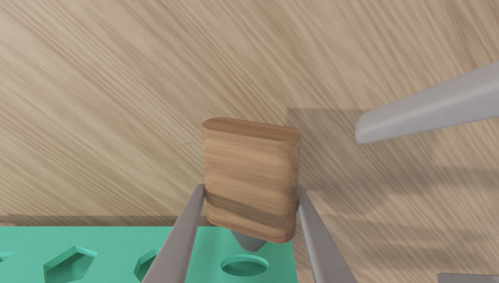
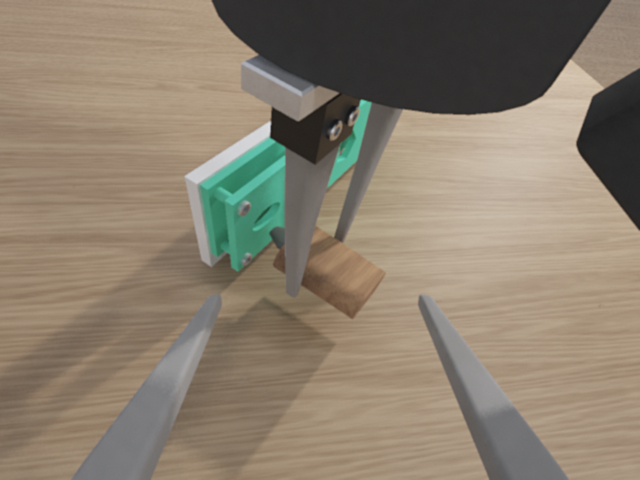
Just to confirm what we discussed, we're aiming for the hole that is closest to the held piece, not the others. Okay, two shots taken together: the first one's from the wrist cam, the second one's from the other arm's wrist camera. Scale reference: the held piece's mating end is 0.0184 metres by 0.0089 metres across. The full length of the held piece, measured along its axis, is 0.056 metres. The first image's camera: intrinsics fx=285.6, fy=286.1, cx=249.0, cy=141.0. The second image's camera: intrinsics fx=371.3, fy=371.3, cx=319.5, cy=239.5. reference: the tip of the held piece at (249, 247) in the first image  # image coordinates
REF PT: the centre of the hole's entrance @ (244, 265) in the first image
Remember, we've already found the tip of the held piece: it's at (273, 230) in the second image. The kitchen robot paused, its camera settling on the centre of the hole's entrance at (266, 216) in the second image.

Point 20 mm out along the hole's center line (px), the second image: (299, 236)

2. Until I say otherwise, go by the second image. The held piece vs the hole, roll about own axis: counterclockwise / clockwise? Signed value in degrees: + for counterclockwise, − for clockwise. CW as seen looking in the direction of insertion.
-22.9

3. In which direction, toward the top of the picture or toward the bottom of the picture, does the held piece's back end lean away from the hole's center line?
Down

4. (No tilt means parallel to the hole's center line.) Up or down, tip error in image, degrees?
Up 1.5°

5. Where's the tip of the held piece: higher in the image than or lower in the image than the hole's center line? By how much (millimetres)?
4.0 mm lower

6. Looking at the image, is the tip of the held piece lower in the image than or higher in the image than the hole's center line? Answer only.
Lower
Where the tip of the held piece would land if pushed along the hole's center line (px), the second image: (263, 223)
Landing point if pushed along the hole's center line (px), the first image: (249, 257)

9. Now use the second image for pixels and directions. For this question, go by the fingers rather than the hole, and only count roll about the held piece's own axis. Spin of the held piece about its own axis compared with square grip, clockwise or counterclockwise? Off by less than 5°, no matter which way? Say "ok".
Clockwise
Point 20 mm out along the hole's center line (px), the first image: (244, 231)

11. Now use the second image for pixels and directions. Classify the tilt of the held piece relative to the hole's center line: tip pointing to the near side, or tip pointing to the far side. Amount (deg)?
2.2° to the near side

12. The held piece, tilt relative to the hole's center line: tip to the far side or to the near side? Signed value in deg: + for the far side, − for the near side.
-2.2

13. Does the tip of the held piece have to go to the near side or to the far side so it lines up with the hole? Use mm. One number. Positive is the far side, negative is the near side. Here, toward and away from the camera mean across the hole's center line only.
-1.9

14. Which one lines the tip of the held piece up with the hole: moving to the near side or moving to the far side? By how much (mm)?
1.9 mm to the near side
